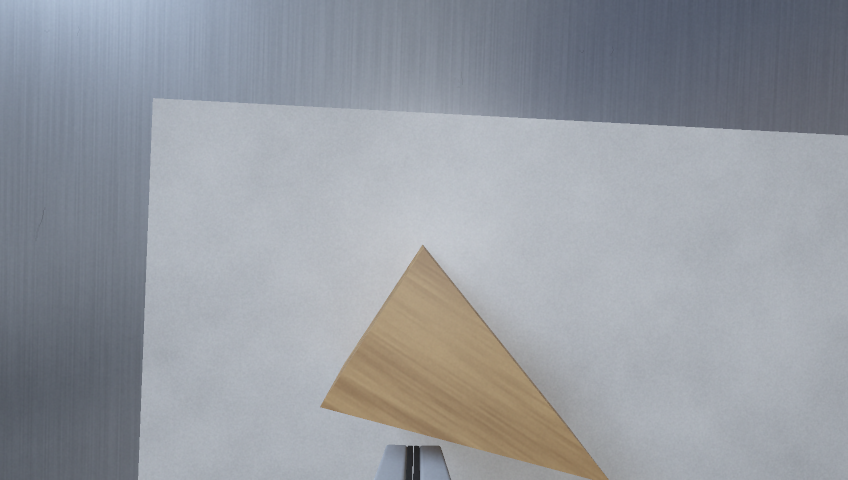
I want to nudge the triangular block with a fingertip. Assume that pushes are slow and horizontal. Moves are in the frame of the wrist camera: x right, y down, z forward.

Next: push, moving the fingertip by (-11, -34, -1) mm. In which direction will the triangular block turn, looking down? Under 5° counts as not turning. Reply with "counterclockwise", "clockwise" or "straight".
clockwise
